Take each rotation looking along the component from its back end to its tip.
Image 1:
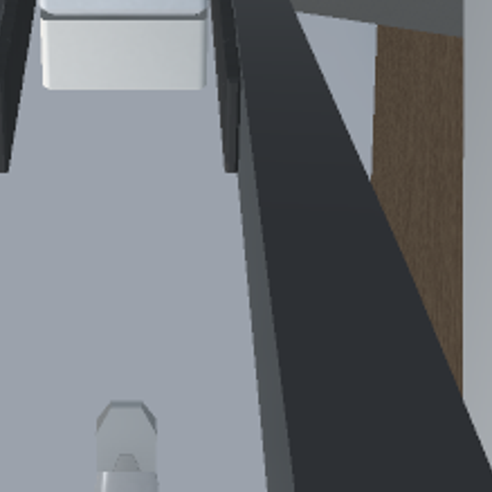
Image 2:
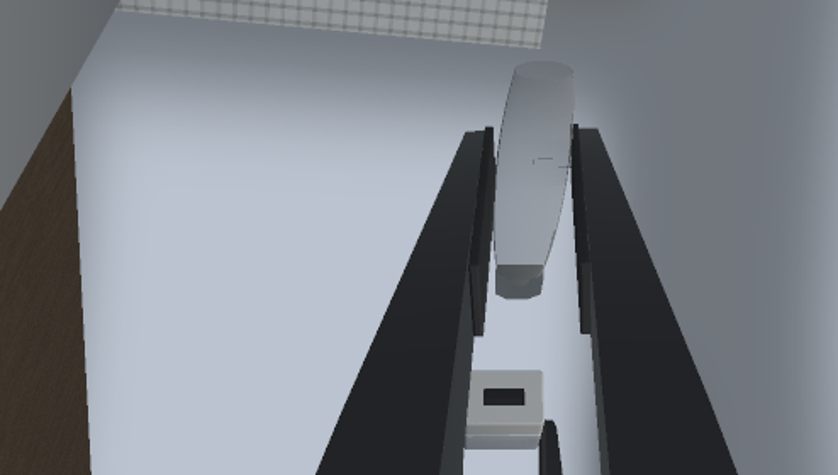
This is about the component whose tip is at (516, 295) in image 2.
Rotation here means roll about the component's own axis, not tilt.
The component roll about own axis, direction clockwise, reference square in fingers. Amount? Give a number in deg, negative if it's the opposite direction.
0.0
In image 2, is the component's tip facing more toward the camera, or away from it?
Away
